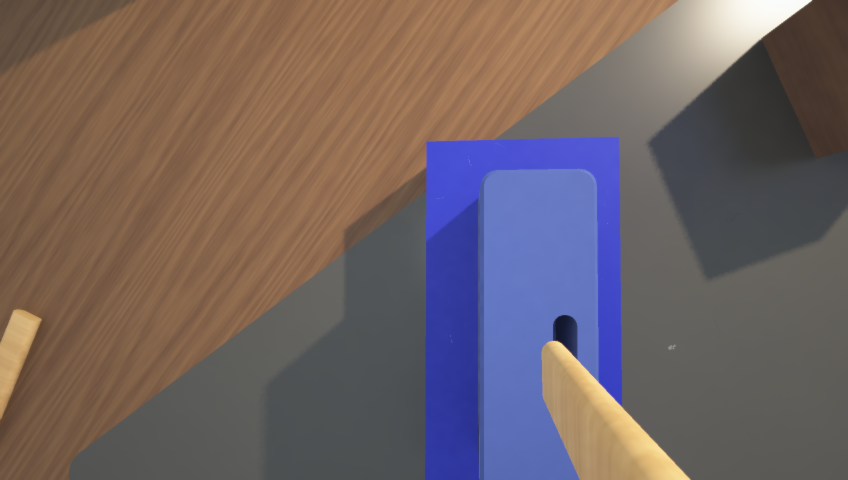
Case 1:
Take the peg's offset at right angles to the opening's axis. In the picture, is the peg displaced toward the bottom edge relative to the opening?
Yes
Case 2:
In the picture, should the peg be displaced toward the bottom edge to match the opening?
No
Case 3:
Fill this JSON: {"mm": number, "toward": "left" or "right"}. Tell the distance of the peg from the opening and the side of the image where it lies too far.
{"mm": 8.7, "toward": "left"}
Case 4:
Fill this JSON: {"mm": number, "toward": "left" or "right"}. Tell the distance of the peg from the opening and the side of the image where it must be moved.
{"mm": 8.7, "toward": "right"}
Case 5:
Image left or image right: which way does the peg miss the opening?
Image left
